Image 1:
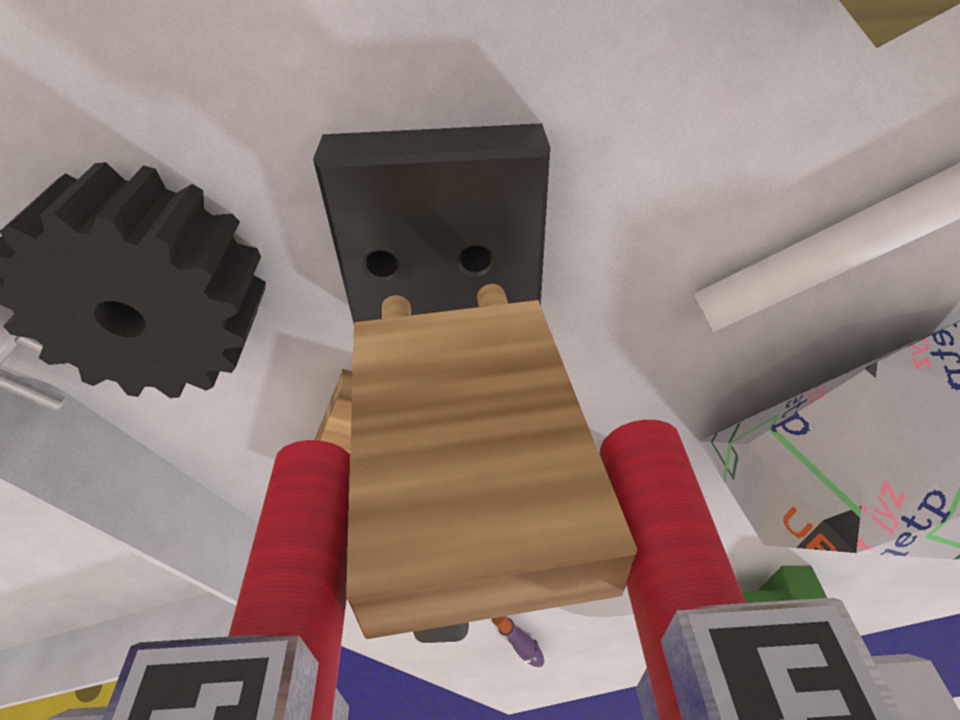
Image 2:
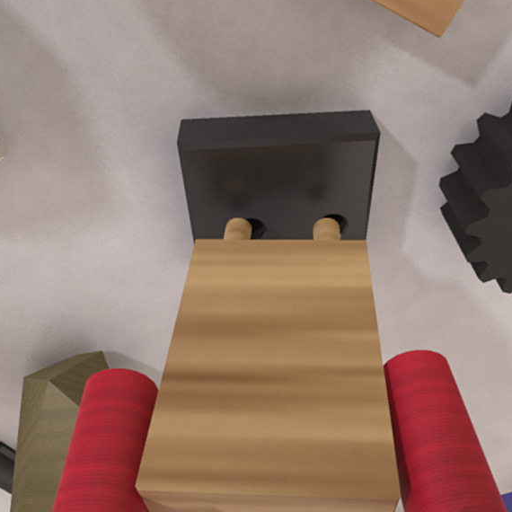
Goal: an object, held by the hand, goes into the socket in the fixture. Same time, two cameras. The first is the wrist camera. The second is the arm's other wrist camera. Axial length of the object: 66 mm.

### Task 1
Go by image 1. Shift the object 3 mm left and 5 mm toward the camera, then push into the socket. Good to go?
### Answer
No. Tilt the object's tail end 5.7 deg left and 2.2 deg away from the camera, pivoting on its tip. Then make that move, and push it straight in.
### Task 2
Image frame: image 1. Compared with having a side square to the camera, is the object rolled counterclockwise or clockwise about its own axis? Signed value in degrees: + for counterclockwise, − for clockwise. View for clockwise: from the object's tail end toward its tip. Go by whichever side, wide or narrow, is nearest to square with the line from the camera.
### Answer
-3.6
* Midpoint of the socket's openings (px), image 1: (428, 263)
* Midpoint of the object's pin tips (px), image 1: (443, 299)
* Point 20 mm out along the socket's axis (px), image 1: (426, 321)
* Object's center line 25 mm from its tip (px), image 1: (457, 378)
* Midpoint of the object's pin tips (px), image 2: (282, 227)
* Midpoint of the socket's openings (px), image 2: (291, 229)
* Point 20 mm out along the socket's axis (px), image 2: (299, 281)
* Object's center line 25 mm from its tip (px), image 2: (278, 303)
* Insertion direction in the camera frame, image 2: [-0.05, -0.70, 0.72]
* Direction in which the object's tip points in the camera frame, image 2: [0.05, -0.72, 0.69]
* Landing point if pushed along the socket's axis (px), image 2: (280, 211)
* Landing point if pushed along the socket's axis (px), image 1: (443, 282)
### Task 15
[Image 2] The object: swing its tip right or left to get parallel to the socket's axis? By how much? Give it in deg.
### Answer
6.0 deg left
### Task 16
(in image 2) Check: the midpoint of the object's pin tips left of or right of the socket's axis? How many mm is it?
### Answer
2 mm left
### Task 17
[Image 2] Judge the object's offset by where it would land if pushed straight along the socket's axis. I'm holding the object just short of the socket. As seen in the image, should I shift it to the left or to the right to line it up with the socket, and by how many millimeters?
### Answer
To the right, 2 mm
